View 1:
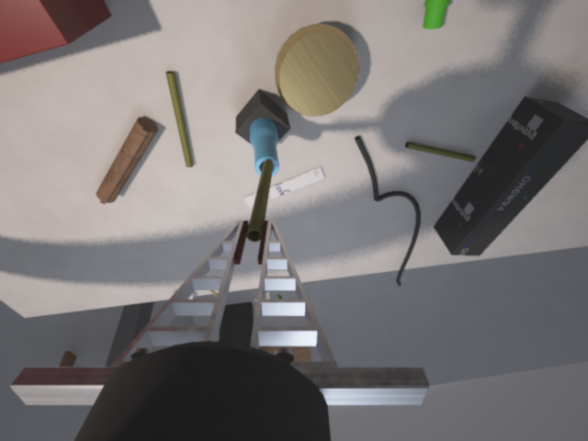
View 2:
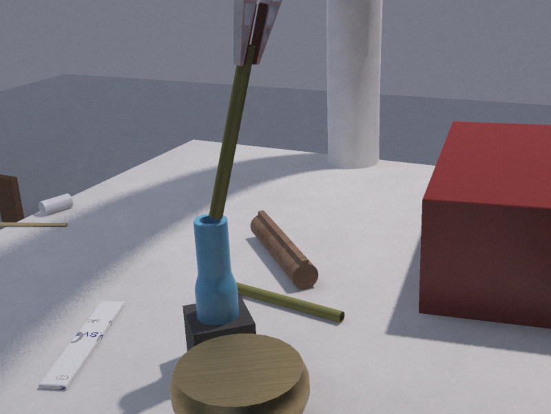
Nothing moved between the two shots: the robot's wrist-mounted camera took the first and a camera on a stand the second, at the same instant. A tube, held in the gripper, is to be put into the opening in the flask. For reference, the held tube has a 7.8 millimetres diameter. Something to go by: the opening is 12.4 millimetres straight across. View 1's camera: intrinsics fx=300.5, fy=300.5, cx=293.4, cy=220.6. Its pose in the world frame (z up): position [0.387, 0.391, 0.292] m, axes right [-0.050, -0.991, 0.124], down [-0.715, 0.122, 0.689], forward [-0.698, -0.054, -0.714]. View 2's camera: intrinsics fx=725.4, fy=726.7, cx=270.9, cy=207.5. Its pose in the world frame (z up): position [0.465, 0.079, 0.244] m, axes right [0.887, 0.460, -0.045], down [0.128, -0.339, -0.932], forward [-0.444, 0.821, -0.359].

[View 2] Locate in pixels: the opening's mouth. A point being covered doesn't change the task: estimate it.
(210, 219)
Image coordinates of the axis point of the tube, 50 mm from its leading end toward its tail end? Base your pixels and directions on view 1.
(262, 194)
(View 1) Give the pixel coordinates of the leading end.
(268, 164)
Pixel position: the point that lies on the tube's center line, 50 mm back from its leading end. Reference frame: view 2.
(231, 130)
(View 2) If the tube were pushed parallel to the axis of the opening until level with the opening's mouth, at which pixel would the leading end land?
(216, 221)
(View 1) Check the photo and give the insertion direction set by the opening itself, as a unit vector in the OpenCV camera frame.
[-0.12, -0.69, 0.71]
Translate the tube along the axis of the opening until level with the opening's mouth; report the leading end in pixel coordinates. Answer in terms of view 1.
(268, 162)
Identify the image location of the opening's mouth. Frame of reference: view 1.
(267, 167)
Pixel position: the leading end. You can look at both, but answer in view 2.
(215, 216)
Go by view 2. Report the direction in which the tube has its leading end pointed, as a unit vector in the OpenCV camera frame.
[-0.20, 0.91, 0.35]
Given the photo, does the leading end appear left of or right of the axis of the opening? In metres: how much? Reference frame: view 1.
Right, 0.0011 m
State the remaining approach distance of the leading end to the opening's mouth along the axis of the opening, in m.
0.0030 m
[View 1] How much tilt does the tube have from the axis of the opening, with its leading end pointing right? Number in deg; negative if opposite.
7
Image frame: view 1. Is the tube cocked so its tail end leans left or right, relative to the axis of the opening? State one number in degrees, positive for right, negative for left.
-7
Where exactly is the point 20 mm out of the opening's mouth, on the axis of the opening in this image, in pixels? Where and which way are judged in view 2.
(207, 185)
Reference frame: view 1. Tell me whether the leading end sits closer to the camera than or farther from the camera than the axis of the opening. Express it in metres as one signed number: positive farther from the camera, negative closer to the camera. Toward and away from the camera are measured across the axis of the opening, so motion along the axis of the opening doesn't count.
-0.0045
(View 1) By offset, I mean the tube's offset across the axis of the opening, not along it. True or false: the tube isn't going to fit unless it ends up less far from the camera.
False
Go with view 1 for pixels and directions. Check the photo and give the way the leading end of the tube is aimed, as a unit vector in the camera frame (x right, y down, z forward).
[0.00, -0.53, 0.85]
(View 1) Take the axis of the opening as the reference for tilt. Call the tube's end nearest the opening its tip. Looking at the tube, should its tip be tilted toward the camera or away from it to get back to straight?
toward
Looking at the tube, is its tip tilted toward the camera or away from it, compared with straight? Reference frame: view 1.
away
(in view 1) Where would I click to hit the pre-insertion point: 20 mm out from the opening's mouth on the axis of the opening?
(268, 182)
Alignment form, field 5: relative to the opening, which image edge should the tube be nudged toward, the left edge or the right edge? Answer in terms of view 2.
Left edge
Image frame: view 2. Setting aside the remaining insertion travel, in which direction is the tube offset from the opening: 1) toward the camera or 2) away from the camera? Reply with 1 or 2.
1
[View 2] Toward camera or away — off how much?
3.5 mm toward the camera.
